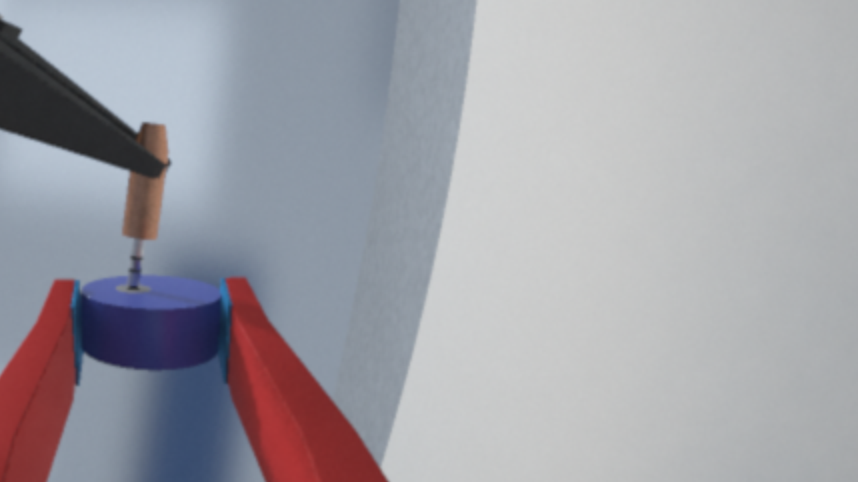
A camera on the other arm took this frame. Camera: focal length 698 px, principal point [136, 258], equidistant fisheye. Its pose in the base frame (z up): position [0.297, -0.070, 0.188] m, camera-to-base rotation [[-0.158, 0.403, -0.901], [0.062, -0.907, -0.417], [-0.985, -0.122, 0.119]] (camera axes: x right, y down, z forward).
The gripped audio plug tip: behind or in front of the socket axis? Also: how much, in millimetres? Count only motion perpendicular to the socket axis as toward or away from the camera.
Hard to tell from this view: somewhere between 5 mm in front and 5 mm behind. I'd look again from closer, or from another side.
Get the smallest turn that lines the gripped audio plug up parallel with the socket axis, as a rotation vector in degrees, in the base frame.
[6, 1, 0]
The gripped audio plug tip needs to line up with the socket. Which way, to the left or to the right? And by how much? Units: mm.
0 mm
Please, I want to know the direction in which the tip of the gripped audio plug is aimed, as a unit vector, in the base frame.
[0.22, -0.98, 0.03]
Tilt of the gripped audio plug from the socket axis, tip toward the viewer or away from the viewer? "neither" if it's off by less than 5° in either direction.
neither
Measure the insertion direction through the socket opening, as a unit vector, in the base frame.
[0.23, -0.97, -0.07]
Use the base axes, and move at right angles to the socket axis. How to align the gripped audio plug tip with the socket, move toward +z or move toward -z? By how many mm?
0 mm
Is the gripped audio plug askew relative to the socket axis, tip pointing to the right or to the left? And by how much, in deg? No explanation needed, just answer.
Left, 6°
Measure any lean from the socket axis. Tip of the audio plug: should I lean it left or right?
Right.
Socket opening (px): [133, 288]
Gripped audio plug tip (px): [132, 286]
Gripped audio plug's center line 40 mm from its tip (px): [152, 139]
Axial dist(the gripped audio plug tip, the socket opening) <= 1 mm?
Yes
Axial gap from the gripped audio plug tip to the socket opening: 1 mm
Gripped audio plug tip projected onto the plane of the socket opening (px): [132, 288]
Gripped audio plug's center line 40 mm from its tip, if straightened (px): [136, 137]
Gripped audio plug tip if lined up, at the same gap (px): [133, 286]
